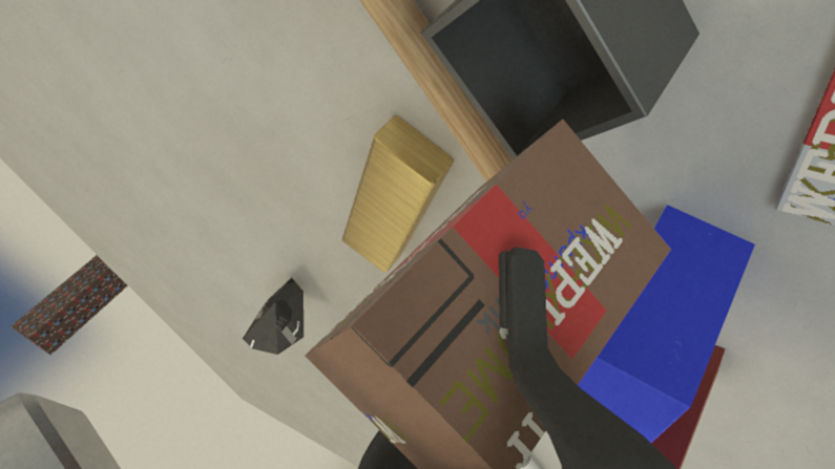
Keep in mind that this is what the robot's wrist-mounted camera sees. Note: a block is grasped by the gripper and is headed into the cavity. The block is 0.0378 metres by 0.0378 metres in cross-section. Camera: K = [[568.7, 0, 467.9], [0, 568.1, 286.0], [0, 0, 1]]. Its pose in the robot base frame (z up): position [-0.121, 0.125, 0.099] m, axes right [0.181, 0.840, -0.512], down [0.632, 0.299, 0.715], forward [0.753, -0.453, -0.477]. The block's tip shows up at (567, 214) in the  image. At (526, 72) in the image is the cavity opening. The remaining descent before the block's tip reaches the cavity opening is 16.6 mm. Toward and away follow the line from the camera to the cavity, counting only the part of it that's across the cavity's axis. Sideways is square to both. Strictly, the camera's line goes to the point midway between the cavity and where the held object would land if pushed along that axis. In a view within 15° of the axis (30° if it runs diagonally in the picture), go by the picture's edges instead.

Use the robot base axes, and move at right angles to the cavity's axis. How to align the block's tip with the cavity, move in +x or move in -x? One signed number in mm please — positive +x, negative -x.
-26
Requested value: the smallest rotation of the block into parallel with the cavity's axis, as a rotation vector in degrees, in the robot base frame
[-5, 4, 0]
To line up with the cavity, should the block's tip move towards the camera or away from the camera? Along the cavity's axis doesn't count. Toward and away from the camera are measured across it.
towards
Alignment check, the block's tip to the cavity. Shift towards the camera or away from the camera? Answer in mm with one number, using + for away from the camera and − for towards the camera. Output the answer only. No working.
-13
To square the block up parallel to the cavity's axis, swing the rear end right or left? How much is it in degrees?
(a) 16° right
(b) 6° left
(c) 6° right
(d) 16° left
c
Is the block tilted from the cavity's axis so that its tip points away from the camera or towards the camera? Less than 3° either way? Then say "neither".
neither
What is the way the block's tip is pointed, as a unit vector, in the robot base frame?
[0.06, 0.09, -0.99]
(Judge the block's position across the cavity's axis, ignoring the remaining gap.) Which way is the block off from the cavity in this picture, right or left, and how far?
Right, 29 mm
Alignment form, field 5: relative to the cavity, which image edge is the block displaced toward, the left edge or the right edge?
Right edge
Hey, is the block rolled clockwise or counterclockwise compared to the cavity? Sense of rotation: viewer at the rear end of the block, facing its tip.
counterclockwise
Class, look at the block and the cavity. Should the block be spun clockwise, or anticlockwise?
clockwise
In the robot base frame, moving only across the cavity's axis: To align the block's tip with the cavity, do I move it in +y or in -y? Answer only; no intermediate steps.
-y
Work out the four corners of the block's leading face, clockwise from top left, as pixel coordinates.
(480, 186), (563, 118), (671, 248), (569, 287)
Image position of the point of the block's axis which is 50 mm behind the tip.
(442, 356)
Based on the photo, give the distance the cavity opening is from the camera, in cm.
14.7 cm
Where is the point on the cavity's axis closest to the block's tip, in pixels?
(492, 111)
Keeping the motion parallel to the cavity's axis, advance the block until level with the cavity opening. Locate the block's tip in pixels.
(594, 173)
